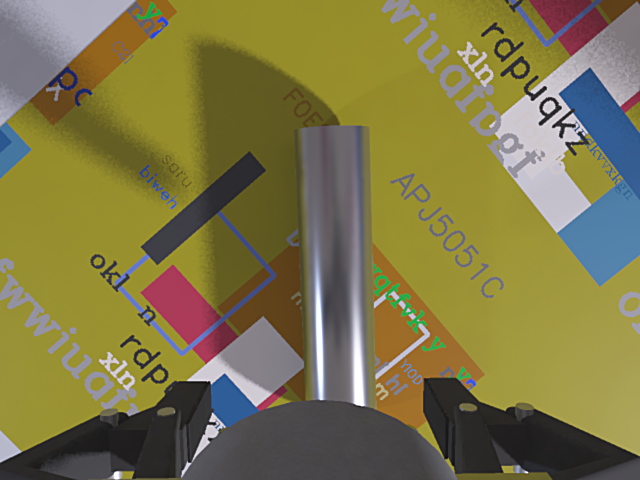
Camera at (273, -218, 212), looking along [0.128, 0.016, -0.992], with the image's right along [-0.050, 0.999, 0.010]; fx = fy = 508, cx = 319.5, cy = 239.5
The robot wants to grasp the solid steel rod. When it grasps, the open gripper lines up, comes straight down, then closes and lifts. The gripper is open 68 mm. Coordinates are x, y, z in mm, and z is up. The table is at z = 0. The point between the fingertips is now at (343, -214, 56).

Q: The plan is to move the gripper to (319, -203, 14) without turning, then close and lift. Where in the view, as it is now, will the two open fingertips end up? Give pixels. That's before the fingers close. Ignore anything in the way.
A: (260, 293) and (430, 291)

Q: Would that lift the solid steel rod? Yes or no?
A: Yes
